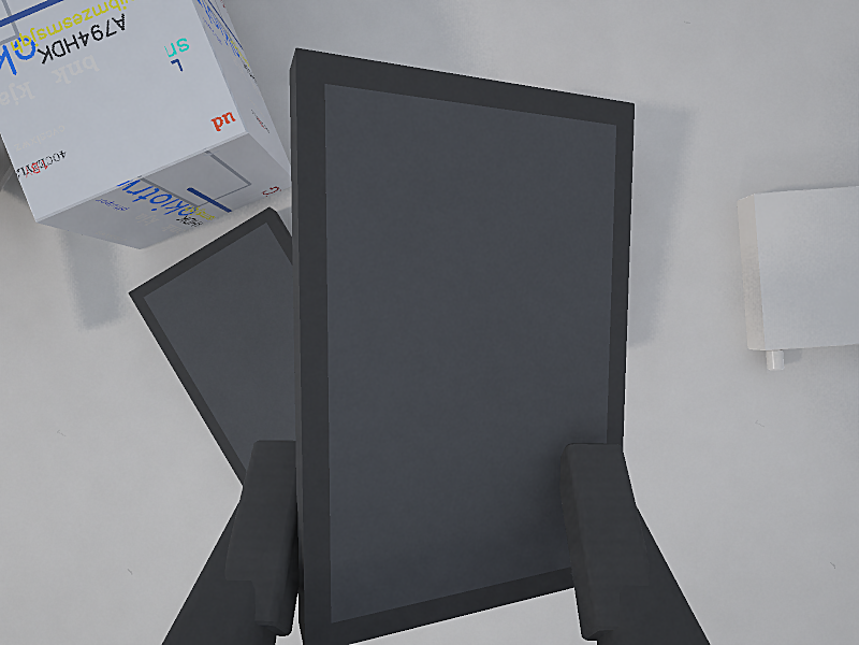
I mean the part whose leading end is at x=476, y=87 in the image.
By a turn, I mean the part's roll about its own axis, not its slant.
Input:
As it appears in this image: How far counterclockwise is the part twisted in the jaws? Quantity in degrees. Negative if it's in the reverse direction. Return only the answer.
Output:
-22.1
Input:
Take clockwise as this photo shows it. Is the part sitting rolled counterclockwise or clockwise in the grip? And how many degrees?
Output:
Clockwise, 22.1 deg
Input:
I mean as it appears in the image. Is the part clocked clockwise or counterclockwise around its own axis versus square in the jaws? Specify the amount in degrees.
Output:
Clockwise, 22.1 deg
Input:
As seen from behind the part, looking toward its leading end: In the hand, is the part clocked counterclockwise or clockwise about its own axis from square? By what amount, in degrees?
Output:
Clockwise, 22.1 deg
